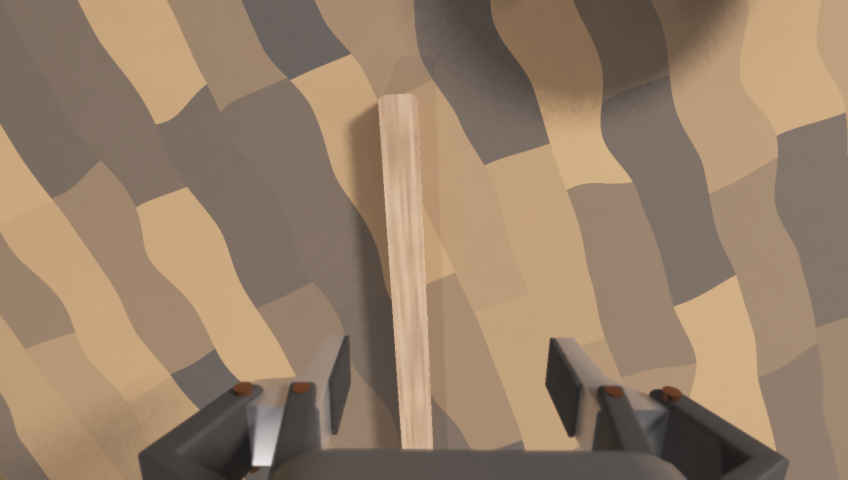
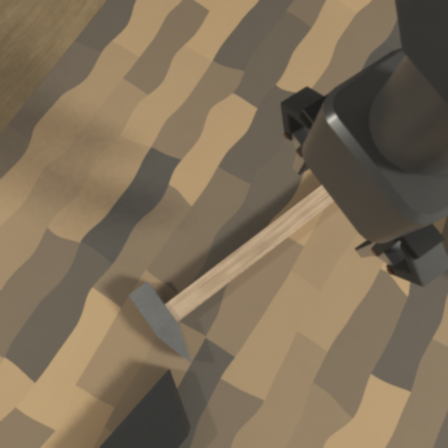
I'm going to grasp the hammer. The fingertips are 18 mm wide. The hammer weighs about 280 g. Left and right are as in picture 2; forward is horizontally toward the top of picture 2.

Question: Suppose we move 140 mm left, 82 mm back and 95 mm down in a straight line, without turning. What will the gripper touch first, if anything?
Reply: The hammer
